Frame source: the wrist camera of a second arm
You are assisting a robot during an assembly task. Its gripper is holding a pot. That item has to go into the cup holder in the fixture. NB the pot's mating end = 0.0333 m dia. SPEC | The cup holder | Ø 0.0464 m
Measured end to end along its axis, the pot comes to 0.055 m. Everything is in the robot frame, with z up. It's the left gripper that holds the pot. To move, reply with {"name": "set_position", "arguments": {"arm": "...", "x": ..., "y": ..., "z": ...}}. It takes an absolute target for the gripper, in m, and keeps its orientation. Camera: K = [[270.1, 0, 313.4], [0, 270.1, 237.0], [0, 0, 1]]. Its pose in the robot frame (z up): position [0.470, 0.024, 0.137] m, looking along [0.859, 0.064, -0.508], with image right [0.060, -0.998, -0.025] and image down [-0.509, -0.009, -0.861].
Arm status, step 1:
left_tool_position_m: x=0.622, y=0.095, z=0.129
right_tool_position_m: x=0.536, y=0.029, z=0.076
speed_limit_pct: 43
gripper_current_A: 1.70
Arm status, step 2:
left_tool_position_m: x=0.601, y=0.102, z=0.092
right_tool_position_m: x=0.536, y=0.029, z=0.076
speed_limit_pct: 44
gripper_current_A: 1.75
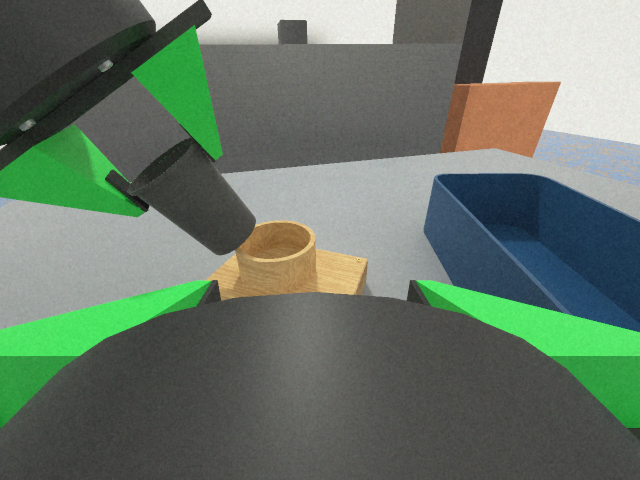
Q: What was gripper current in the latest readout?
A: 1.75 A
